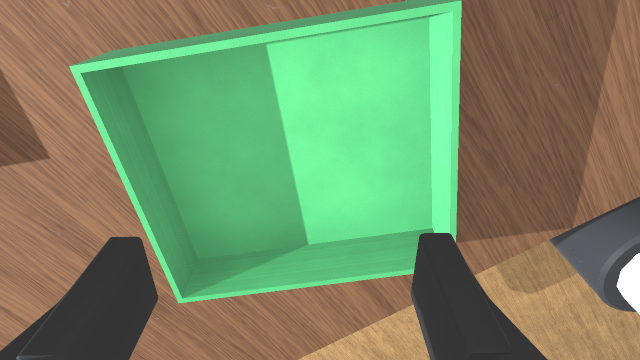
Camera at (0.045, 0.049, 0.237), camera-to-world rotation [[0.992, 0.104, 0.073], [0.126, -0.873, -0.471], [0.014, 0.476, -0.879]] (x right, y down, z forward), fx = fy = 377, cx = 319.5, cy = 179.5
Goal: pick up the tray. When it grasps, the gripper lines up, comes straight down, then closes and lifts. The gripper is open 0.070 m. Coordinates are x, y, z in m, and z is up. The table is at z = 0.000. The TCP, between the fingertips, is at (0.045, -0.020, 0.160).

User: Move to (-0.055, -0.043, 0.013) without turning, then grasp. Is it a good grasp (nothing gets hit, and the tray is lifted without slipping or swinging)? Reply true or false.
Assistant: true

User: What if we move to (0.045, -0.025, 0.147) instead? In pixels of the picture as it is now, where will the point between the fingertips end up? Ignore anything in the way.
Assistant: (285, 249)

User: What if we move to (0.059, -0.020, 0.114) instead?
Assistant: (329, 188)
